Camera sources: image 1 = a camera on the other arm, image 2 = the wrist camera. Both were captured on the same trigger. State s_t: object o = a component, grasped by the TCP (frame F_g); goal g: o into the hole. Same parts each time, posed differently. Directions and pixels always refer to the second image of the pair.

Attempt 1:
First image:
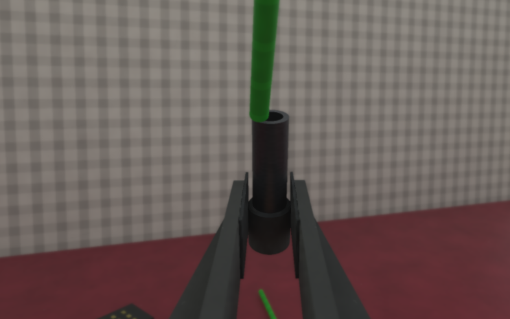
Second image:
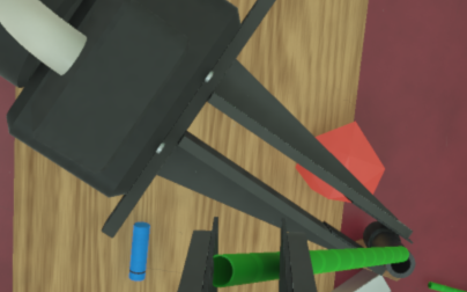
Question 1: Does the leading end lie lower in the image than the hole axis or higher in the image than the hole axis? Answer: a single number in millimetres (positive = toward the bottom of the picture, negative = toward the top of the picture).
-4
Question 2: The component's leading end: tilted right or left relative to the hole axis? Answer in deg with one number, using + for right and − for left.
24
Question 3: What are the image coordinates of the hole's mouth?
[400, 263]
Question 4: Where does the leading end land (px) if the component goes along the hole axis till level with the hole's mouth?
[400, 253]
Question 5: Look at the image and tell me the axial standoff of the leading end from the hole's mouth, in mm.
1 mm

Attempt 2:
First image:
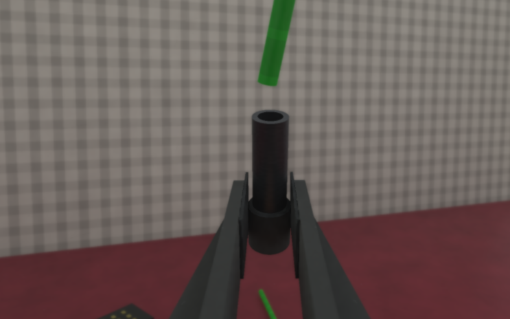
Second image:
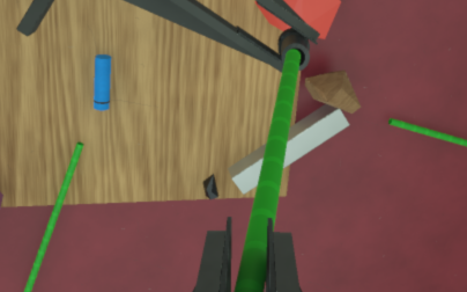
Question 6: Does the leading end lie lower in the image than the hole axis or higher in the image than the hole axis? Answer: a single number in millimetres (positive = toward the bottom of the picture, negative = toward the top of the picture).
-2
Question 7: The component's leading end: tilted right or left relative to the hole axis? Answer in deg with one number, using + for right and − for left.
5
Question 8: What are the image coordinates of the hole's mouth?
[295, 57]
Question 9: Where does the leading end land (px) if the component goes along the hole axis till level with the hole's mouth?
[292, 52]
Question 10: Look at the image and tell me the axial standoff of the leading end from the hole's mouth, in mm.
11 mm
